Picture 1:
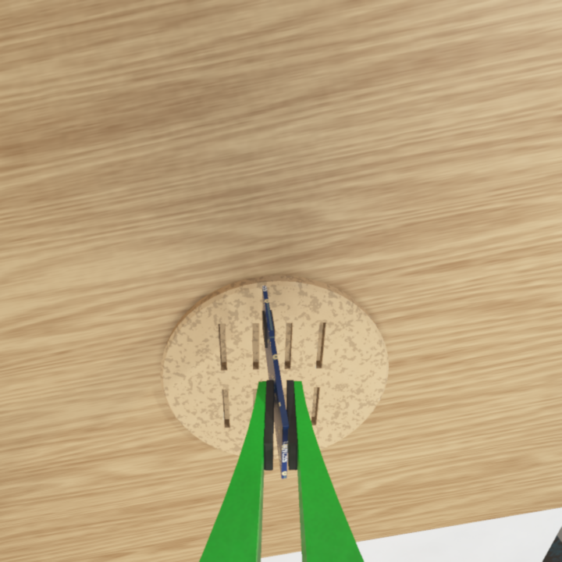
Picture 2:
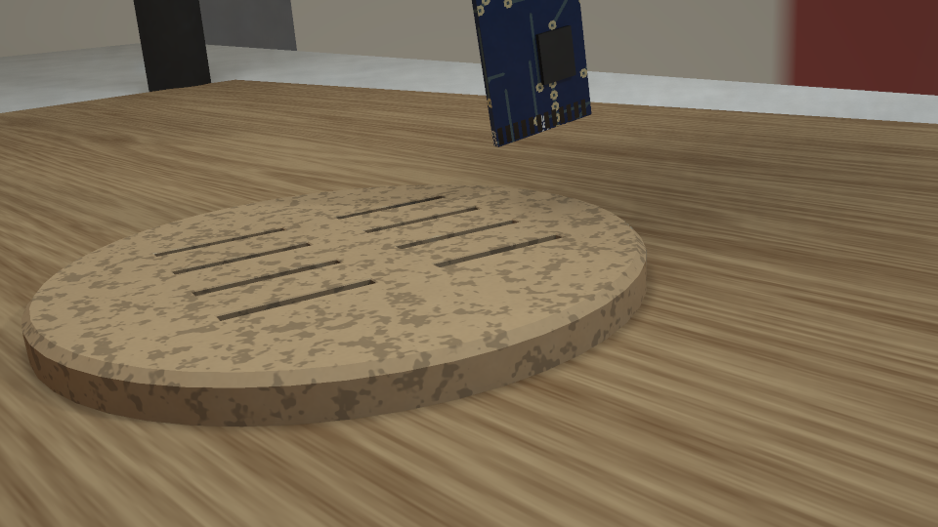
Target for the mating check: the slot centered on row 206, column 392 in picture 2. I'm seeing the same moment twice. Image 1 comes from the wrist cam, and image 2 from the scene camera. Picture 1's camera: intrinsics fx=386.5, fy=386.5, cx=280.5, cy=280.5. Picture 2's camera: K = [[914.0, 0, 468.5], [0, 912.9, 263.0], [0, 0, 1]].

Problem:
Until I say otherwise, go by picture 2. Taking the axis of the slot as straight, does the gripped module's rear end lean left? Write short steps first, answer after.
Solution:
Tip at x=543, y=130
20 mm back along its center line: x=532, y=36
If it were straight, that would be at x=539, y=34
The difference has a component of 8.2 px left
At about 4.86 px/mm, that's 8.2 / 4.86 = 1.7 mm
Its rear end leans asin(1.7 / 20) = 5° that way, so its tip points right
Final answer: yes
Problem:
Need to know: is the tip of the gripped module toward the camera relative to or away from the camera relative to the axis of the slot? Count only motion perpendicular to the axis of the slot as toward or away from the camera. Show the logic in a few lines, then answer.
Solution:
Picture 2: tip at x=543, y=130, slot at x=392, y=206
Picture 1: tip at x=264, y=311, slot at x=222, y=348
Let g be the gap along the axis, d the offset away from picture 2's camera, and s the offset to the right in picture 2
s ≈ 34.1 mm
In picture 2 it looks 13.1 mm out along the axis: 0.97 g + 0.23 d - 0.02 s = 13.1
In picture 1 it looks 14.5 mm across the axis (right is positive): -0.93 d + 0.36 s = 14.5
Solving: g = 14.8 mm, d = -2.4 mm
Final answer: toward
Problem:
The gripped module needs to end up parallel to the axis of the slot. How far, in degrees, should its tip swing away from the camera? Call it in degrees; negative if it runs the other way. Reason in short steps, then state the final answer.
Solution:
If it were straight, the gripped module would be seen about 81° from end-on
It's seen about 73° from end-on
Its rear end leans 81 - 73 = 8° toward the camera, so its tip points away from the camera
Final answer: -8
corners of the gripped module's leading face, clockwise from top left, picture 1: x=262, y=285, x=266, y=285, x=267, y=334, x=263, y=334
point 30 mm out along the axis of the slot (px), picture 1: x=217, y=395
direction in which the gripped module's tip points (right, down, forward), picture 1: [-0.12, -0.57, 0.81]
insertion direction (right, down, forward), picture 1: [-0.06, -0.46, 0.89]
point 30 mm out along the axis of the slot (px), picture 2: x=378, y=68
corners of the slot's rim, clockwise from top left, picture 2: x=334, y=216, x=441, y=194, x=447, y=196, x=339, y=218
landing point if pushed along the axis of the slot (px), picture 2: x=547, y=197
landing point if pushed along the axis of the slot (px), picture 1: x=263, y=292
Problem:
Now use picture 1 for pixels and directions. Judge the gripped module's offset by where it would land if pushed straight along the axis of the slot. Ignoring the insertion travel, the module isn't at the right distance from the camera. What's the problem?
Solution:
It's too close to the camera.
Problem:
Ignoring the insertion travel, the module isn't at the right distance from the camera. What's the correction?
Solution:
Move it farther from the camera.
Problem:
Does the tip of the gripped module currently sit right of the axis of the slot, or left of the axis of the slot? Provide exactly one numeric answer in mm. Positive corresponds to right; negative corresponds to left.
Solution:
+16.8
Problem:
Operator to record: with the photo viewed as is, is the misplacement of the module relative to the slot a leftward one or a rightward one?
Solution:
Rightward
